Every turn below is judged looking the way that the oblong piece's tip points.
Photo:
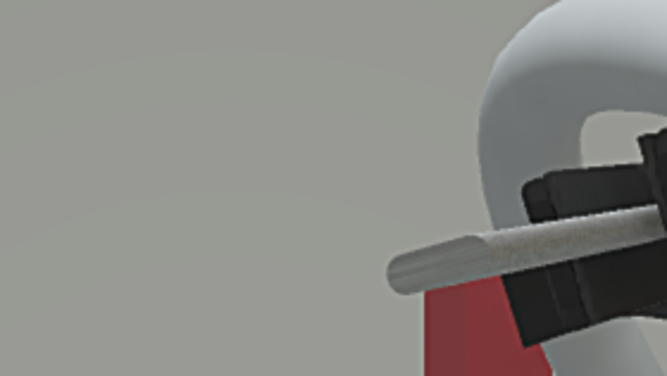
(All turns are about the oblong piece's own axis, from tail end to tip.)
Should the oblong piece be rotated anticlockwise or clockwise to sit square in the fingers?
clockwise
